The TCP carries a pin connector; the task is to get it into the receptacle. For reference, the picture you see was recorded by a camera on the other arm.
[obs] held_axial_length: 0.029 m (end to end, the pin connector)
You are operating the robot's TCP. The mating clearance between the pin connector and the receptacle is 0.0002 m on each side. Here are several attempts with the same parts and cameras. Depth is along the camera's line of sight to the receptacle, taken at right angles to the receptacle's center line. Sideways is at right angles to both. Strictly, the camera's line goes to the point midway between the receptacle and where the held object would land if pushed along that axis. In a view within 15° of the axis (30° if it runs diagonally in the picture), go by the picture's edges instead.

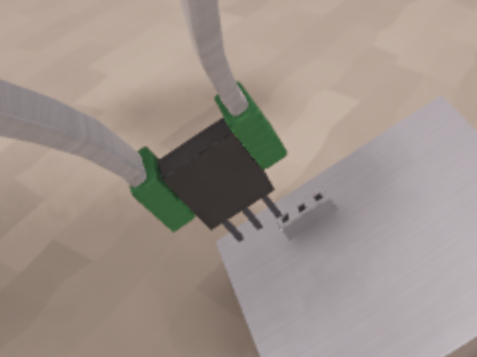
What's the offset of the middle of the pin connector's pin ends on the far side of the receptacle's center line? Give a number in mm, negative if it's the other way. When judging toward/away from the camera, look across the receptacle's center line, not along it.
-10
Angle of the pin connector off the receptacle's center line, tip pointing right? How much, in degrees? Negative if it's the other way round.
-2
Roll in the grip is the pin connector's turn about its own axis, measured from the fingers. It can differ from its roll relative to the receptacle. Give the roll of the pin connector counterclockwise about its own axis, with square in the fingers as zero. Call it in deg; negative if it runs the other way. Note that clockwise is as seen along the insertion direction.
0
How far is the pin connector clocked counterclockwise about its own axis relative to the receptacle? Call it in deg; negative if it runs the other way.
1
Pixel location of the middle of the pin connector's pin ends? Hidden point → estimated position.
(259, 226)
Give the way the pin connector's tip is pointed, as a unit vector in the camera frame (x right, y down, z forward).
[0.41, 0.51, 0.76]

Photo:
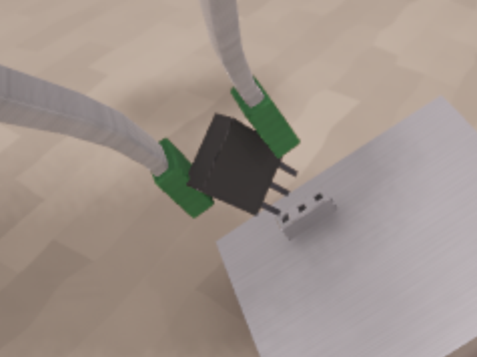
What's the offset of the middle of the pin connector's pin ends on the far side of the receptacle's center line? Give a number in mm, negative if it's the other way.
-3
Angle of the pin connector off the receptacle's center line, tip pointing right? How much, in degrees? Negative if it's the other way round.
14
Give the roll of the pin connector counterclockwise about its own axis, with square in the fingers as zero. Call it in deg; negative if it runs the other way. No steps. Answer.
30
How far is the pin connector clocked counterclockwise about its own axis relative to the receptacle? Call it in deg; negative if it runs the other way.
31
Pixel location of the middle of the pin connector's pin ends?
(286, 193)
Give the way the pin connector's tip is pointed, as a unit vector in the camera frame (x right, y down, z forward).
[0.55, 0.23, 0.80]

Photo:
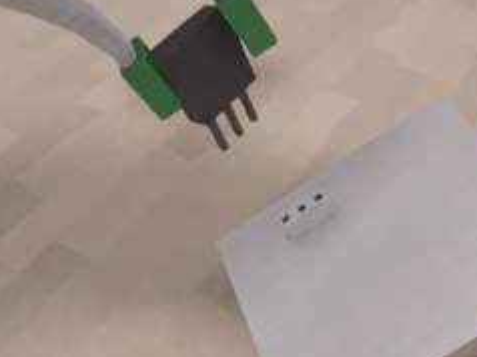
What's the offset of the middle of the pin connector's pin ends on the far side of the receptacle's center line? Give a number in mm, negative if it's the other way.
2
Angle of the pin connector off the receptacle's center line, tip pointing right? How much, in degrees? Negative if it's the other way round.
-10
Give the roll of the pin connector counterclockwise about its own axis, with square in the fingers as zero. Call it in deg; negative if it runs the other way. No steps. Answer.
31
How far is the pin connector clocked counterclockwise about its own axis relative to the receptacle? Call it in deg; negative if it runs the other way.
31
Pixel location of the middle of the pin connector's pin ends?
(239, 134)
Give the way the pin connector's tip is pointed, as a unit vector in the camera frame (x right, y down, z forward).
[0.31, 0.61, 0.73]

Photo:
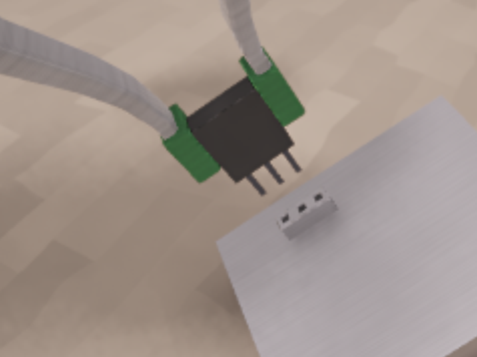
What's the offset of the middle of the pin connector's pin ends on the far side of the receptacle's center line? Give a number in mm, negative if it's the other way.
0
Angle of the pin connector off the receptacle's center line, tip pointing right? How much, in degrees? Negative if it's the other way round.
0
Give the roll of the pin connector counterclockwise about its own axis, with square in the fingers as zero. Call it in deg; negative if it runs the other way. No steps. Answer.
0
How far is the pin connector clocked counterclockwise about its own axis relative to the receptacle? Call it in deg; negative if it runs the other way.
0
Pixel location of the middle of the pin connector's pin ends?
(281, 181)
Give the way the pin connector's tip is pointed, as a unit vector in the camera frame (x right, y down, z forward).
[0.44, 0.49, 0.75]

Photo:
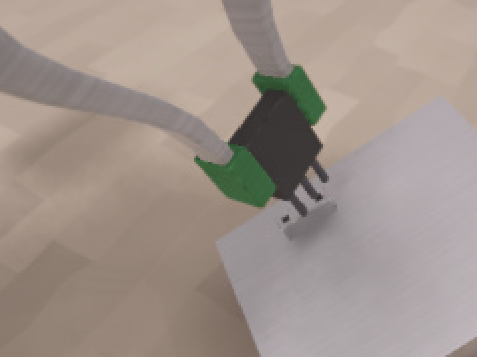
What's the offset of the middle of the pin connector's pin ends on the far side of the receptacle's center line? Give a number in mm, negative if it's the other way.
-5
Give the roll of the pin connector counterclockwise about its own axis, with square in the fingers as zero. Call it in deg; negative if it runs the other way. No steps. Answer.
0
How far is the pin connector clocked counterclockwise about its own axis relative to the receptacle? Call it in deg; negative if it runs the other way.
34
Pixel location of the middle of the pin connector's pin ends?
(314, 196)
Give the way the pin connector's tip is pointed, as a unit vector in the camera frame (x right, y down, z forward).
[0.46, 0.52, 0.72]

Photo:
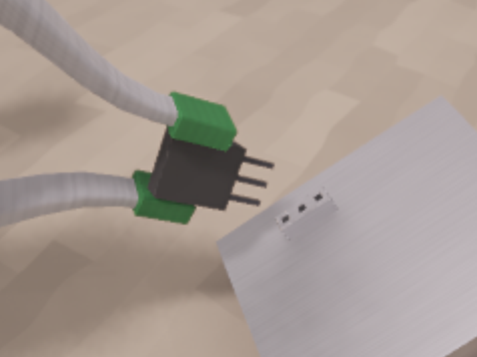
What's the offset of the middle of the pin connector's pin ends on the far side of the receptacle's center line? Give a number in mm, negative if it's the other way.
6
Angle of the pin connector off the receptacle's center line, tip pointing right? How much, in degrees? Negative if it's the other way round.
31
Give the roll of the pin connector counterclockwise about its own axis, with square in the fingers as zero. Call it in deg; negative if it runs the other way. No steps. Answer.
19
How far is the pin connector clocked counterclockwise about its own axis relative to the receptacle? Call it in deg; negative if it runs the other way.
19
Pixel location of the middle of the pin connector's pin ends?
(265, 184)
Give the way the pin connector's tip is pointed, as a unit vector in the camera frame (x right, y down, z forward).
[0.82, 0.14, 0.56]

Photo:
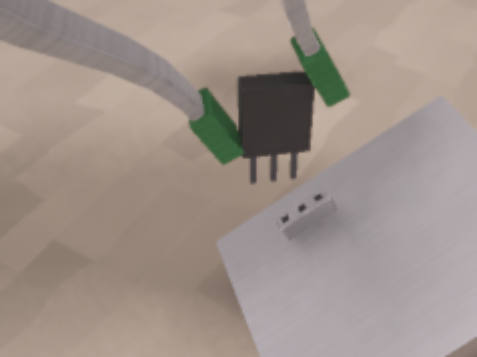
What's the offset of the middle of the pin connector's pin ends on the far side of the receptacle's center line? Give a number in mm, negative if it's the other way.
5
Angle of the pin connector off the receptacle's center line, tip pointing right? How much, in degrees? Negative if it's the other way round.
-29
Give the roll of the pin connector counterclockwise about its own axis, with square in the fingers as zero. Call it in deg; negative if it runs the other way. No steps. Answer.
1
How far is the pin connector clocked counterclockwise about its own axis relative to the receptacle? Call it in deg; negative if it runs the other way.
-7
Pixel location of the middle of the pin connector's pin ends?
(273, 179)
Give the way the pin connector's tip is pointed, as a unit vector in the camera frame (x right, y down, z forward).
[-0.03, 0.69, 0.73]

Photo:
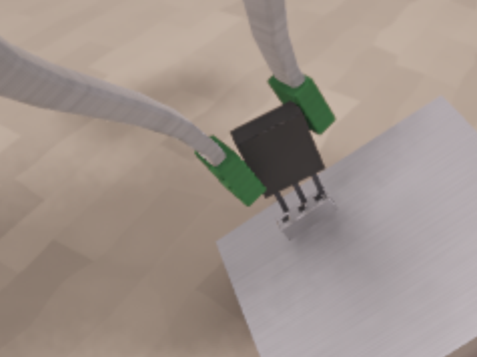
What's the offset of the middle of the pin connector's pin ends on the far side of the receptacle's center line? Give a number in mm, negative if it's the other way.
0
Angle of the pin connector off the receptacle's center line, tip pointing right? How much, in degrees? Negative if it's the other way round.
-8
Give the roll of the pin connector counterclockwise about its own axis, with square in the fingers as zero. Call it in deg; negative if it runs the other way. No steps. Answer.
-19
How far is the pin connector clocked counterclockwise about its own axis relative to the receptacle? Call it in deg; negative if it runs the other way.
-1
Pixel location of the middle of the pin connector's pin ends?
(303, 201)
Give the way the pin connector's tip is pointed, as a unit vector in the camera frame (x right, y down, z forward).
[0.32, 0.56, 0.77]
